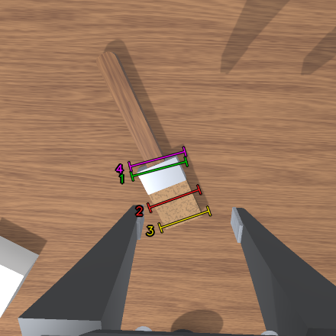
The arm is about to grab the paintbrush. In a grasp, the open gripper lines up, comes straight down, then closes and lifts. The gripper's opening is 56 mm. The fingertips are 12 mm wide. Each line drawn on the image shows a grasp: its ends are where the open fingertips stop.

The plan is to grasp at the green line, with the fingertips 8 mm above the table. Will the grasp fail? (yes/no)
no
